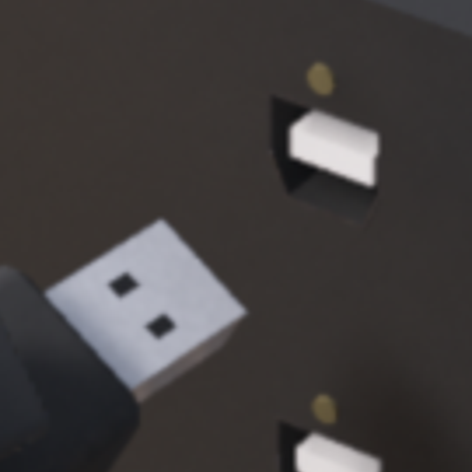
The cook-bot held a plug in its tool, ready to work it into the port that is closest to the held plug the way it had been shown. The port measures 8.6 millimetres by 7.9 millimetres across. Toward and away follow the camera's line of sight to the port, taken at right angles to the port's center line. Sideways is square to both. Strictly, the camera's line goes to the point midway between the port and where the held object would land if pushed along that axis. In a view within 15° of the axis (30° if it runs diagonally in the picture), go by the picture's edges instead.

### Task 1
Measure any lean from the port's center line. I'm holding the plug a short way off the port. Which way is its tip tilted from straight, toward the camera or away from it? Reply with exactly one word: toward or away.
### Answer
toward
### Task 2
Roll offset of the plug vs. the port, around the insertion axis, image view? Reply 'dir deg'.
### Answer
cw 29
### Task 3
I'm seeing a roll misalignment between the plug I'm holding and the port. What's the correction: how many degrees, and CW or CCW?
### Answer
29° CCW
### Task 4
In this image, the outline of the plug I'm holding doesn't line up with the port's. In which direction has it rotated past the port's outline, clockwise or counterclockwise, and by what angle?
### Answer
Clockwise, 29°.
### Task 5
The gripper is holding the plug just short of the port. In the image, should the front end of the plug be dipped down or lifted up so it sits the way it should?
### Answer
up
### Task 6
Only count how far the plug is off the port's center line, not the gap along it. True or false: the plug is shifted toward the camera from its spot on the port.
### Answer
False
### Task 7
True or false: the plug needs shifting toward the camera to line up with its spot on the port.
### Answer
True
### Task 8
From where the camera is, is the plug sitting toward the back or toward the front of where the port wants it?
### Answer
back
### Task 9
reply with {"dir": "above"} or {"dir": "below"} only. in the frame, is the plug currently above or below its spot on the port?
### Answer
{"dir": "below"}
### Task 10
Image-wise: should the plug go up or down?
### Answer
Up
